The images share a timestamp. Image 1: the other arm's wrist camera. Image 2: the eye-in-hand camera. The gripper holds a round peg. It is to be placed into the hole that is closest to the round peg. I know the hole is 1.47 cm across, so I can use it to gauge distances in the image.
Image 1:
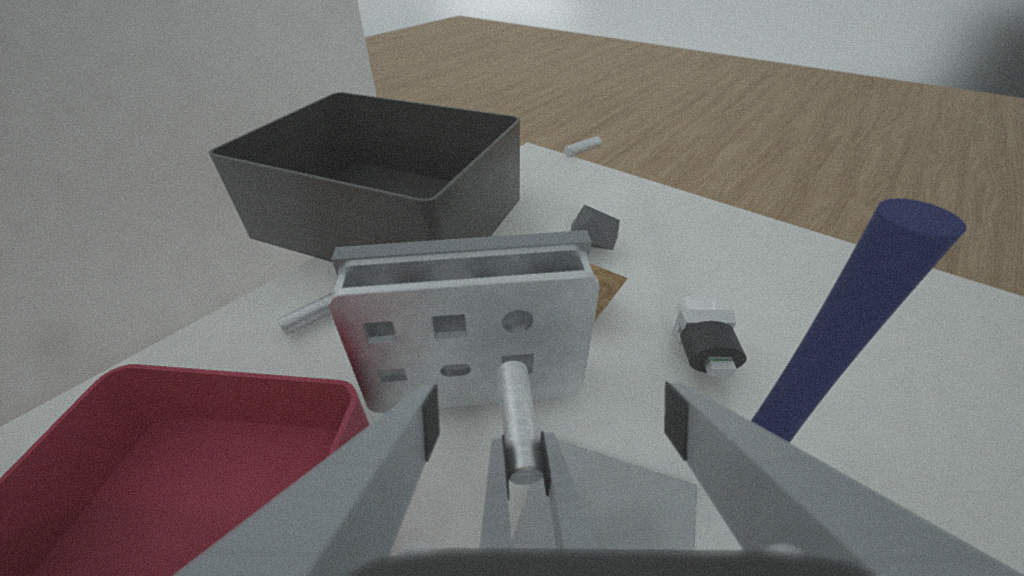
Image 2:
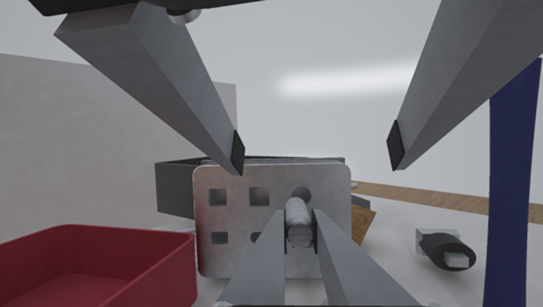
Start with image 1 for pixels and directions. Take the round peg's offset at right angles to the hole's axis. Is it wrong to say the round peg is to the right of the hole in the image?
Yes
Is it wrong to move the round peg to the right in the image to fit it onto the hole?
No
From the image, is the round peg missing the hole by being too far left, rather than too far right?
Yes
